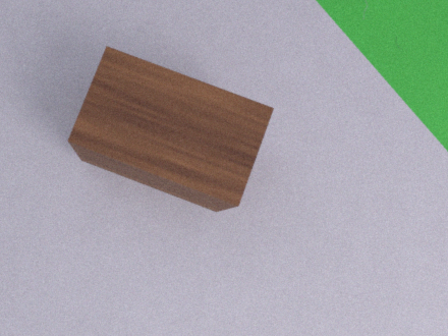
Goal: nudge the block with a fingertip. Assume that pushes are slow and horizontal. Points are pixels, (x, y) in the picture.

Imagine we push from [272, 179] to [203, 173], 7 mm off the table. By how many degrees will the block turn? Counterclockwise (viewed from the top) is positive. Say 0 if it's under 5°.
-15
